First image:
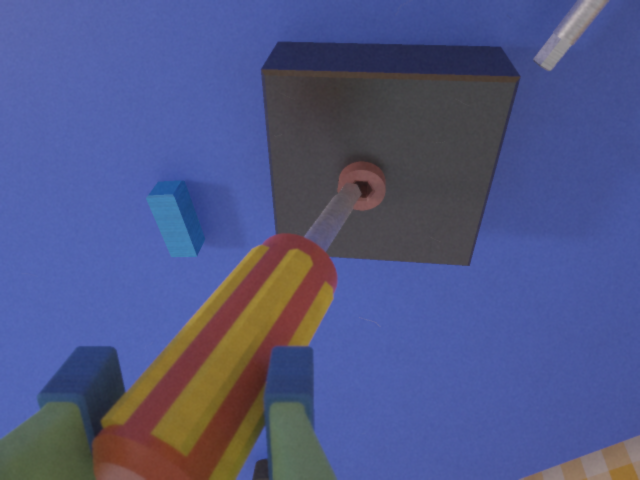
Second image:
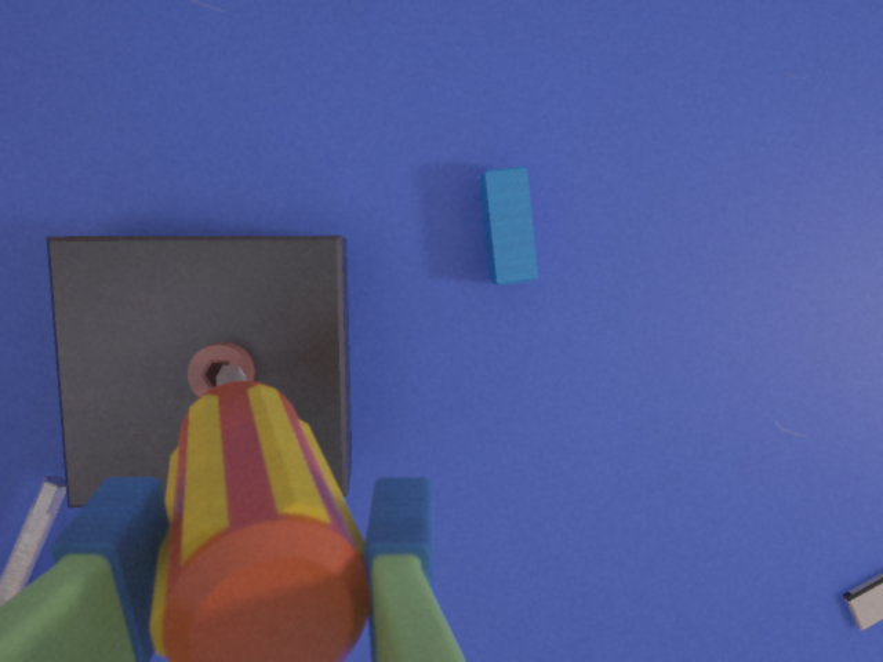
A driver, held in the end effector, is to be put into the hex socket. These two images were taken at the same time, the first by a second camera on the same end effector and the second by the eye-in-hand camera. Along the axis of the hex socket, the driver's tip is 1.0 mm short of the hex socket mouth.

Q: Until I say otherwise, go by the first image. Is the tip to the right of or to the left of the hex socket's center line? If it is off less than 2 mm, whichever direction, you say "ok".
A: left
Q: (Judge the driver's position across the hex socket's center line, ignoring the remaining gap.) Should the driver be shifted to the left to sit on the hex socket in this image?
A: No
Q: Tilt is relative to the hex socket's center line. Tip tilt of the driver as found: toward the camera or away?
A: As found, the tip is tilted 4° away from the camera.
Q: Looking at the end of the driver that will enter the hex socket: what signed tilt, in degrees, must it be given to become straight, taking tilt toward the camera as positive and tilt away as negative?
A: 4°
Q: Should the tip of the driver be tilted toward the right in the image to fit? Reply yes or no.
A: no
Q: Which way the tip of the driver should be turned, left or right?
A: It should be turned to the left.
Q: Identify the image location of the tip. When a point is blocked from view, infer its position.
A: x=351, y=191
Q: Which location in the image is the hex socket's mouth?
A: x=361, y=190
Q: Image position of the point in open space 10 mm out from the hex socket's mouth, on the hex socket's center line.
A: x=360, y=206
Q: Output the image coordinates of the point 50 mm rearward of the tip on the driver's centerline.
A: x=297, y=269
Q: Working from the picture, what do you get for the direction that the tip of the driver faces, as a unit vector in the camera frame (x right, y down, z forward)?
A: [0.36, -0.53, 0.77]
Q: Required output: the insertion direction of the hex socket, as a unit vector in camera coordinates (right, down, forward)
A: [0.11, -0.63, 0.77]
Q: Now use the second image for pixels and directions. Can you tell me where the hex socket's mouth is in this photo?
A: x=219, y=375
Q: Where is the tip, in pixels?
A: x=231, y=376
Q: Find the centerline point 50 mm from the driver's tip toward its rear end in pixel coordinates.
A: x=241, y=435
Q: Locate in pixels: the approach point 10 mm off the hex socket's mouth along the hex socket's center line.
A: x=209, y=381
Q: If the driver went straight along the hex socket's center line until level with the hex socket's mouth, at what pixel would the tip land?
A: x=231, y=375
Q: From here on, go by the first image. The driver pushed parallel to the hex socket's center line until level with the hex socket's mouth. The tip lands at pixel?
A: x=351, y=189
